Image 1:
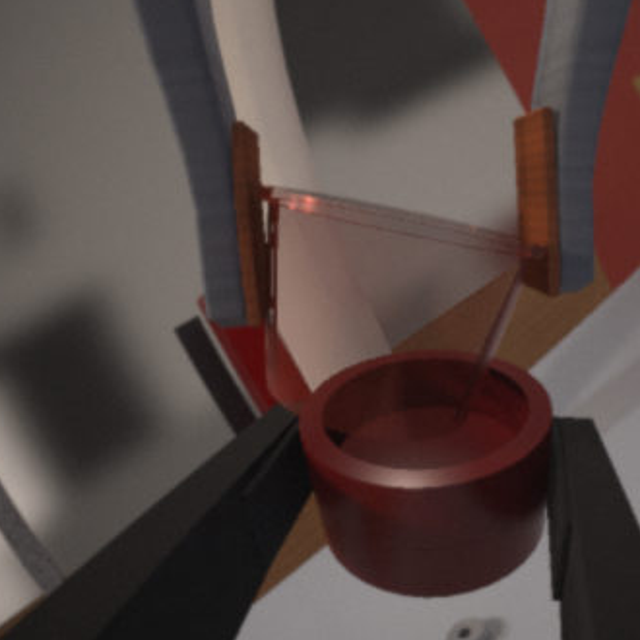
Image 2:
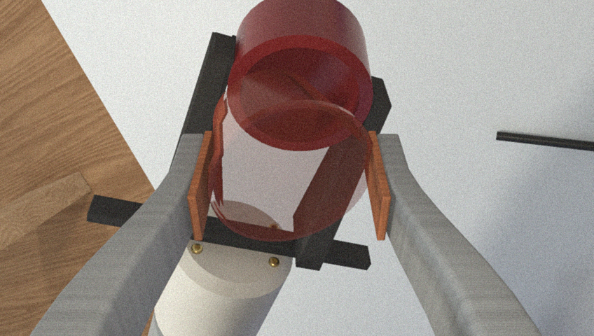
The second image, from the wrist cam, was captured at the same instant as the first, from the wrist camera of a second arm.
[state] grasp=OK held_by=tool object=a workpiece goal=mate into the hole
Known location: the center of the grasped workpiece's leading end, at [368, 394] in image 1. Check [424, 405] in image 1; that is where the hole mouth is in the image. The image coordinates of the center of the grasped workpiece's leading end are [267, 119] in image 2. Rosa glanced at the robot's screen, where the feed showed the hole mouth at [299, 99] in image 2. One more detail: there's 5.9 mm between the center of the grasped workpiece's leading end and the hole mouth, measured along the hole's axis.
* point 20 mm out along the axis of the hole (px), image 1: [417, 303]
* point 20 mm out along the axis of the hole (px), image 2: [299, 141]
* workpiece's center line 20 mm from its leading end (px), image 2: [283, 155]
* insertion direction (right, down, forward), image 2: [0.01, -0.72, 0.69]
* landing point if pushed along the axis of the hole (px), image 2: [268, 107]
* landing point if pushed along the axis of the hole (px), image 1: [371, 422]
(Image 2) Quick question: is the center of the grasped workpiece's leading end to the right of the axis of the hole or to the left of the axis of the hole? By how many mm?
10 mm left
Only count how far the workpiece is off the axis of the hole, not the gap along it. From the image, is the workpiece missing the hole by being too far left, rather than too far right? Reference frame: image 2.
Yes
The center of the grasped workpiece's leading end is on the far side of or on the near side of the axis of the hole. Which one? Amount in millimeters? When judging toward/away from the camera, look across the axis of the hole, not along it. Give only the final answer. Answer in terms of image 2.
4 mm to the far side
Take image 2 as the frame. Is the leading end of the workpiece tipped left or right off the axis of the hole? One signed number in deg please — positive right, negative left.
-16
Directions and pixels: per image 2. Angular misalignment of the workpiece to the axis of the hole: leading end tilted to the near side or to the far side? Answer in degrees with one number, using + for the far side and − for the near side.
9
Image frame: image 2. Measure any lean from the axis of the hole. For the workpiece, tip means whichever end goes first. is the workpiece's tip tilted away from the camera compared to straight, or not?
yes
